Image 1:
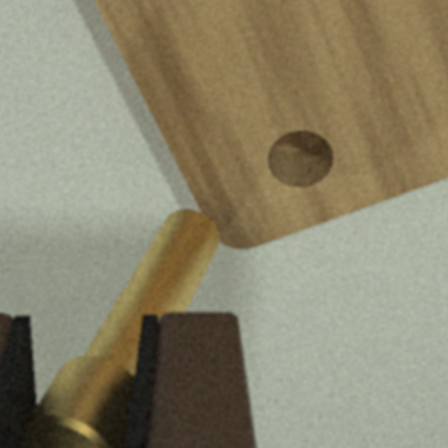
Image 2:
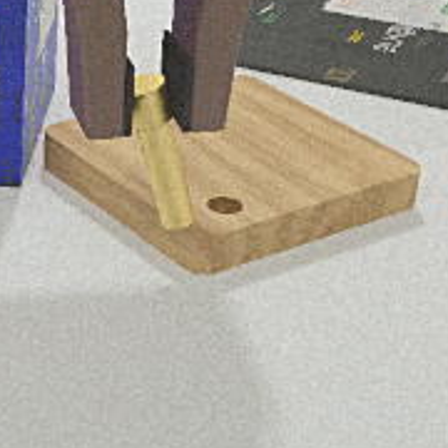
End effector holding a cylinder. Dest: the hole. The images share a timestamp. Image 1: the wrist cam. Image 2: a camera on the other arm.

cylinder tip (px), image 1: (192, 232)
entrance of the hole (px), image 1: (300, 159)
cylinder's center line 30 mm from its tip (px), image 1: (89, 419)
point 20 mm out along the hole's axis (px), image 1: (316, 262)
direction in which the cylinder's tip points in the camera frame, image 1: [0.27, -0.34, 0.90]
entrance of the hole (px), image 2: (224, 205)
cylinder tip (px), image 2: (178, 220)
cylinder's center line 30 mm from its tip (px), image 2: (148, 105)
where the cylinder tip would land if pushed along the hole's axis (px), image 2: (177, 228)
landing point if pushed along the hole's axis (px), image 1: (192, 222)
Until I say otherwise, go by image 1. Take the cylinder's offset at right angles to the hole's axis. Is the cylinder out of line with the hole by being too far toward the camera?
No
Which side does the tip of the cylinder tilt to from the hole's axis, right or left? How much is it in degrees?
right, 17.5°
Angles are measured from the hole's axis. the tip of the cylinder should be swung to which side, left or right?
left
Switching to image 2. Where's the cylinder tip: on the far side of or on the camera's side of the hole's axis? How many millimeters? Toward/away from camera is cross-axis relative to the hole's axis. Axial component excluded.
camera's side, 12.8 mm
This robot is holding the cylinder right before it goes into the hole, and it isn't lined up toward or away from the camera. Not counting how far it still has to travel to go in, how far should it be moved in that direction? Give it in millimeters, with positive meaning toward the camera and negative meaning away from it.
-12.8 mm
